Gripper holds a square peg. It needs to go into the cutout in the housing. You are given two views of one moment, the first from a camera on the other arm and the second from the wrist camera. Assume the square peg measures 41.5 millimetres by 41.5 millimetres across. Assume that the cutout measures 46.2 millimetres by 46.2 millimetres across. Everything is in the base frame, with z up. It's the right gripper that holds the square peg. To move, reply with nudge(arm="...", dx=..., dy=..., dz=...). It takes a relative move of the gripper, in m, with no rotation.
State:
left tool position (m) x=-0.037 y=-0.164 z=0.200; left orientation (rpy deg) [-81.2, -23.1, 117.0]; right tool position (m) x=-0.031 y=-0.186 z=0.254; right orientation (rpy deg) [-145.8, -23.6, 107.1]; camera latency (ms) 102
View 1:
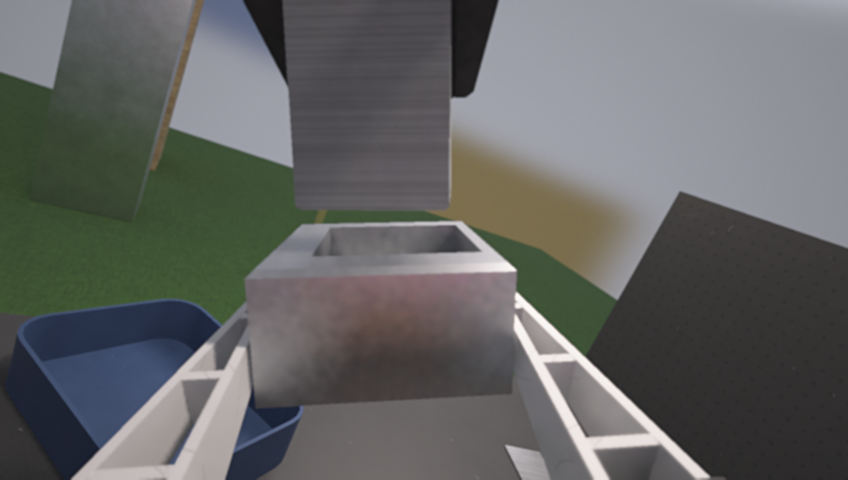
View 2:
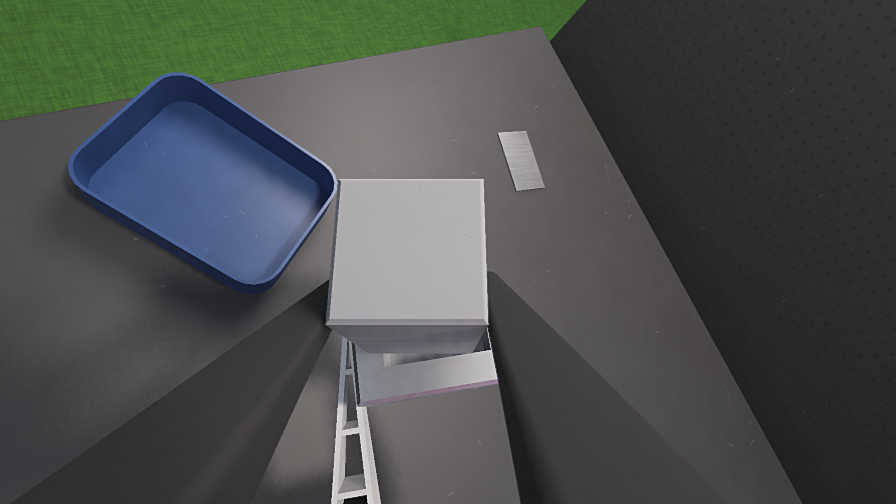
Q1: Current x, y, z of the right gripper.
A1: x=-0.031 y=-0.186 z=0.254

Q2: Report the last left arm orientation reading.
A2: [-81.2, -23.1, 117.0]
